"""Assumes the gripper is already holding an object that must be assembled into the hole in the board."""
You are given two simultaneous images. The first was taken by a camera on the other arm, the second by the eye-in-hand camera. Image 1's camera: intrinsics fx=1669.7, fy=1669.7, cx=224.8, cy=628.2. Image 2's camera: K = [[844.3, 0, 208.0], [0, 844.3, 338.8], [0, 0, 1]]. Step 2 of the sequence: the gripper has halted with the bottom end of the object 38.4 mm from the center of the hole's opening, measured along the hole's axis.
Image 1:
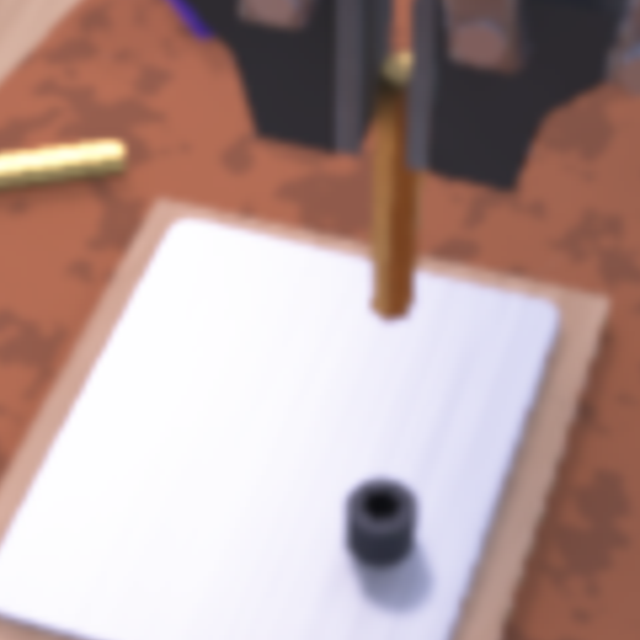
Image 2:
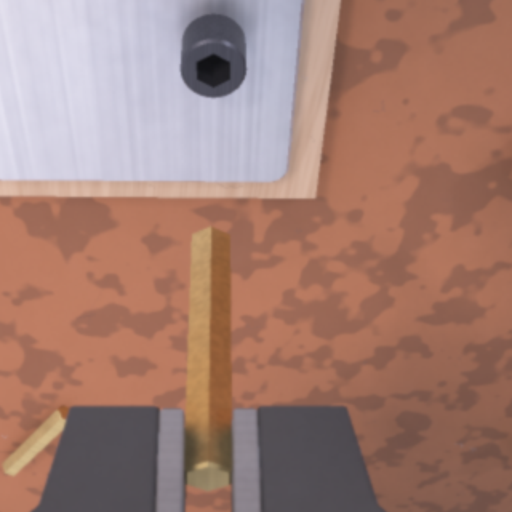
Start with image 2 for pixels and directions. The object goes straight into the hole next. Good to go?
Yes. It's lined up and straight, so push it straight in.
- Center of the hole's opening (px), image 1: [381, 504]
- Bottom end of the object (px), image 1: [391, 308]
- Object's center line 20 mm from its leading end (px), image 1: [398, 179]
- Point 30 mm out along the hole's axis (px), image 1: [389, 356]
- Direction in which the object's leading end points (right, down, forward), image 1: [0.05, 0.55, 0.83]
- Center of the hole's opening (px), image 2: [213, 70]
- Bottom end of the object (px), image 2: [211, 240]
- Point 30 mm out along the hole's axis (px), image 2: [211, 197]
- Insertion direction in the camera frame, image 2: [0.01, -0.77, 0.64]
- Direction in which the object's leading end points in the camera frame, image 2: [0.01, -0.77, 0.64]
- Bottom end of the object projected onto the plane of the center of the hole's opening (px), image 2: [213, 70]
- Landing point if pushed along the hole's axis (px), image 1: [381, 504]
